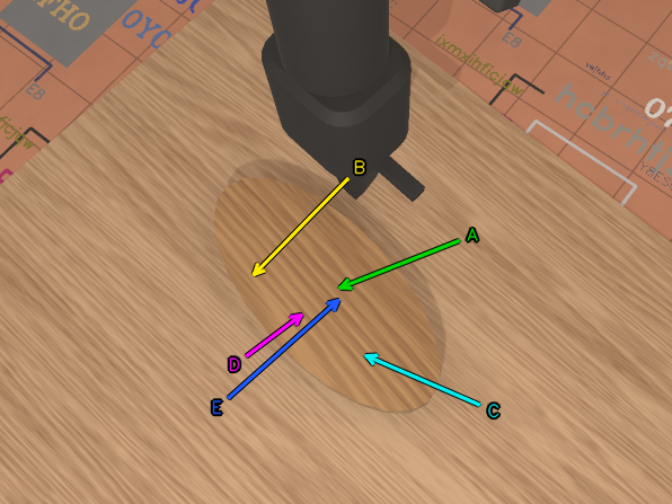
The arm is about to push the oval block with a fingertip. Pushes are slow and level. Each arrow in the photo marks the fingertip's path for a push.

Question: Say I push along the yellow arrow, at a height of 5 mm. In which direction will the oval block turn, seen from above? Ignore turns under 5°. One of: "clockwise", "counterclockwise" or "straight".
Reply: counterclockwise
